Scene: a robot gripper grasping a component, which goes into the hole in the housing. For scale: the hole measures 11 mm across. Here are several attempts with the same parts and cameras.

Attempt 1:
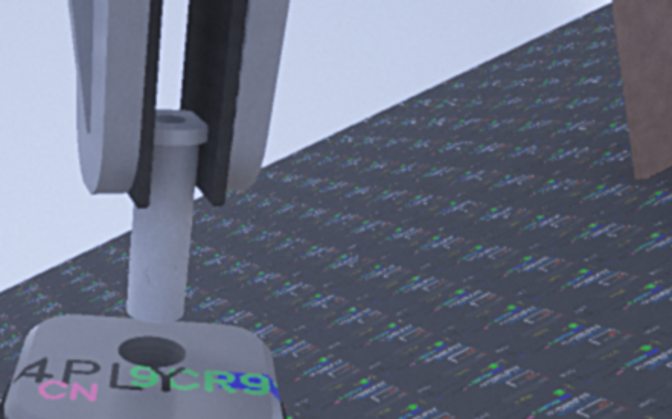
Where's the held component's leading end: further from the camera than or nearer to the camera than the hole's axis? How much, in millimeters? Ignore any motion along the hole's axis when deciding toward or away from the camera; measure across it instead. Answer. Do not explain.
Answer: 0.0 mm
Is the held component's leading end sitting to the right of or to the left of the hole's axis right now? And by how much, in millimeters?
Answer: 0.0 mm
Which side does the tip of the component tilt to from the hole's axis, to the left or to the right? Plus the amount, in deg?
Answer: 0 deg
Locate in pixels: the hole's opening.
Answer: (152, 351)
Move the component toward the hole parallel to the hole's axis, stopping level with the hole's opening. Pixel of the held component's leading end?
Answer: (152, 351)

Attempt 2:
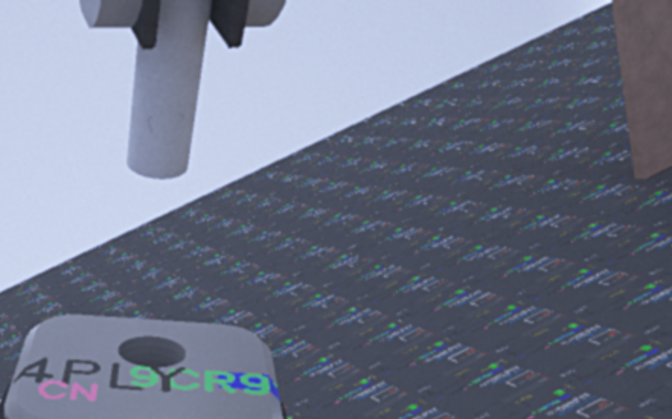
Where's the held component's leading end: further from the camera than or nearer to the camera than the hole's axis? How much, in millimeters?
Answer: nearer, 1.1 mm
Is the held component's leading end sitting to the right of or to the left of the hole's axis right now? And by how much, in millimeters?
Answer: left, 1.3 mm
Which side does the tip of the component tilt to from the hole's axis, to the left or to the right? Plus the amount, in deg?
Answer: left, 2 deg
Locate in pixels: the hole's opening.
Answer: (152, 351)
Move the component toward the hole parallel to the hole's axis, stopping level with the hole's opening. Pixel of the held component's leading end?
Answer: (143, 354)

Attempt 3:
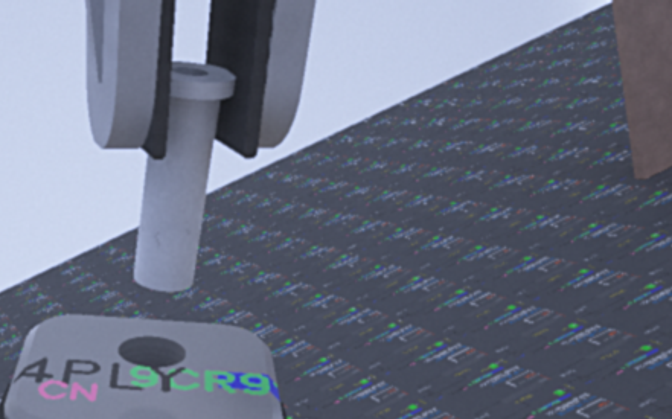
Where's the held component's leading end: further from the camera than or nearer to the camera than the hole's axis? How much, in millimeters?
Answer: nearer, 4.4 mm
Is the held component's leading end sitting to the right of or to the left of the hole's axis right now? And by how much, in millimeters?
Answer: right, 0.8 mm
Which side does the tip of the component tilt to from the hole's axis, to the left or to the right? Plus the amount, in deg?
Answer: left, 3 deg
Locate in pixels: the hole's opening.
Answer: (152, 351)
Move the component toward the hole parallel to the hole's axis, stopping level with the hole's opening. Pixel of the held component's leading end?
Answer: (156, 364)

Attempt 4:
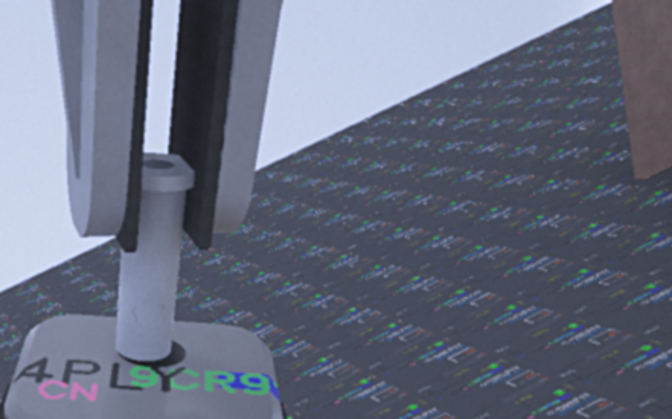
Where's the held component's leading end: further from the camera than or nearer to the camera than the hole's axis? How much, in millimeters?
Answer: nearer, 0.8 mm
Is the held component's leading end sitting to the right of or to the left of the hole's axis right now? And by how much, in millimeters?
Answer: left, 1.4 mm
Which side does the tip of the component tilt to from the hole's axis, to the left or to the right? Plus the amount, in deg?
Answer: 0 deg
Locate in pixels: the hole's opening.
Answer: (152, 351)
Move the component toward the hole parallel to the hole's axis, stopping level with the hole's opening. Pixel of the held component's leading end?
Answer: (142, 353)

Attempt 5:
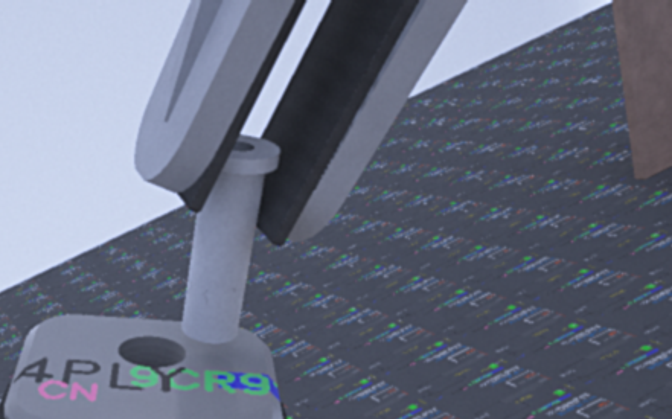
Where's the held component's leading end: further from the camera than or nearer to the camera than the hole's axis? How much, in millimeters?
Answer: further, 1.4 mm
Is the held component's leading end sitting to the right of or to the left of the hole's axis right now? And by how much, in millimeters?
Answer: right, 8.7 mm
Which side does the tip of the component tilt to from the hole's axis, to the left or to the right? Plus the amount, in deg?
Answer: left, 2 deg
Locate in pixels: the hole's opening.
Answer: (152, 351)
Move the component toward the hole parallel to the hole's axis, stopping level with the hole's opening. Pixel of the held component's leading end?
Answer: (206, 352)

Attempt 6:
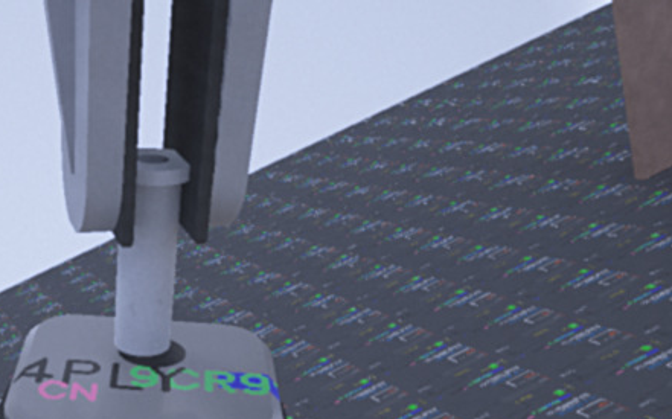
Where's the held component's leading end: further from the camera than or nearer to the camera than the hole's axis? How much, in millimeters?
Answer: nearer, 0.4 mm
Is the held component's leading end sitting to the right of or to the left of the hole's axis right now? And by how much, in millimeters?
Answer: left, 1.7 mm
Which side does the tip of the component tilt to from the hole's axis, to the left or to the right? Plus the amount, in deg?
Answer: right, 1 deg
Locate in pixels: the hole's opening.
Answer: (152, 351)
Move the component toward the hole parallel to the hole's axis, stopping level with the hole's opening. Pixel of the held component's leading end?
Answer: (141, 351)

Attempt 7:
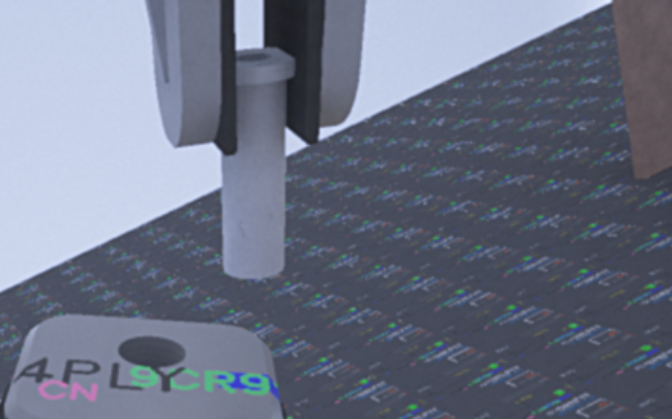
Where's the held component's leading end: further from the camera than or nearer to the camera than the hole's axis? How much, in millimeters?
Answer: nearer, 1.8 mm
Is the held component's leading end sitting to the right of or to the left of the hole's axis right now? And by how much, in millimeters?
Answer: right, 14.0 mm
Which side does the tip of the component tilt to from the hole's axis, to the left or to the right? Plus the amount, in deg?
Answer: right, 8 deg
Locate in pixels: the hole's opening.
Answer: (152, 351)
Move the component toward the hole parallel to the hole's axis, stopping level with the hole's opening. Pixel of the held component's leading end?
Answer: (240, 365)
